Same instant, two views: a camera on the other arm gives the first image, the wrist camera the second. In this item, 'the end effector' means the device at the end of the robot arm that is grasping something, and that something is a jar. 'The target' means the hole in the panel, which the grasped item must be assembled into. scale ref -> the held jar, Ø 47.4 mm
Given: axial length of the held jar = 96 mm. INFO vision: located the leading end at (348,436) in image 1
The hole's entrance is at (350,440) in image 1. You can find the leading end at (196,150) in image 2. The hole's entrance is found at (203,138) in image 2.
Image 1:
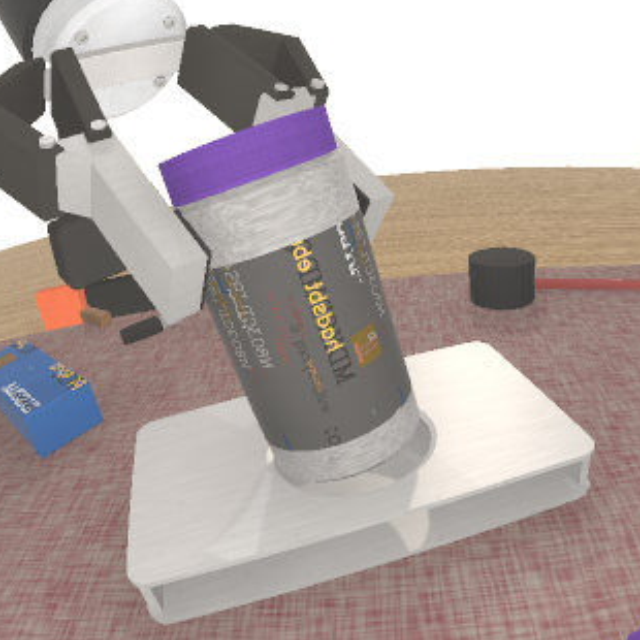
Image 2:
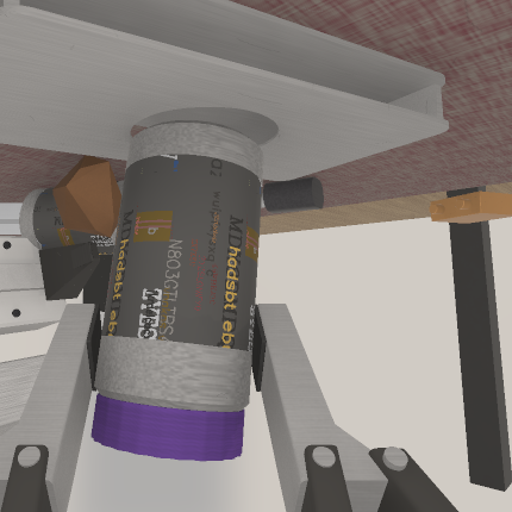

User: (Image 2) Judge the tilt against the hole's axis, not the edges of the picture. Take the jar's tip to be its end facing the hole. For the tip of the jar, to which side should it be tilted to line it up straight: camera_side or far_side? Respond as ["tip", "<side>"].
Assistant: ["tip", "camera_side"]
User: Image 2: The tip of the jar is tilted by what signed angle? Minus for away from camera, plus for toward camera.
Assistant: -8°
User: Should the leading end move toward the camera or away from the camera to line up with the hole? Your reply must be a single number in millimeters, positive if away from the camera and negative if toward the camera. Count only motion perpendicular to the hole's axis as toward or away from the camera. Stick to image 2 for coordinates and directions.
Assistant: -2.2
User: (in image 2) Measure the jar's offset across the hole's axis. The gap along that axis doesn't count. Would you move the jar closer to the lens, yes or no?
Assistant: Yes
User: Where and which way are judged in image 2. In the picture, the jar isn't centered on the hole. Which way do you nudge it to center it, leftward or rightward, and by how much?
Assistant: Rightward, 2.7 mm
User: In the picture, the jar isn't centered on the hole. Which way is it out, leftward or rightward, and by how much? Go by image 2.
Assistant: Leftward, 2.7 mm
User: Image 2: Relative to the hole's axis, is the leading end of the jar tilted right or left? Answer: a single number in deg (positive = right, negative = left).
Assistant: +6
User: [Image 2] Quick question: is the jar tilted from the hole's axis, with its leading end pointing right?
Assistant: yes
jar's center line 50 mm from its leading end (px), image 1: (294,290)
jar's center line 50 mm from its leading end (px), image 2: (182,290)
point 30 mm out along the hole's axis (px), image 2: (204,222)
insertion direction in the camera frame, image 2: [0.00, -0.99, 0.13]
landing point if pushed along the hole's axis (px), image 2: (196,140)
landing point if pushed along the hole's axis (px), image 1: (349,446)
